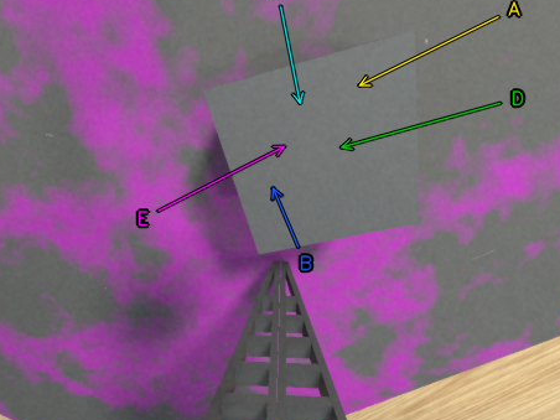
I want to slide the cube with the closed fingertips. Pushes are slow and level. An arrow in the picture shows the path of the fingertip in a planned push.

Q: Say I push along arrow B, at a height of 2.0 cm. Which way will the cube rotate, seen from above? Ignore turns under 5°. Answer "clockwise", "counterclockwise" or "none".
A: clockwise
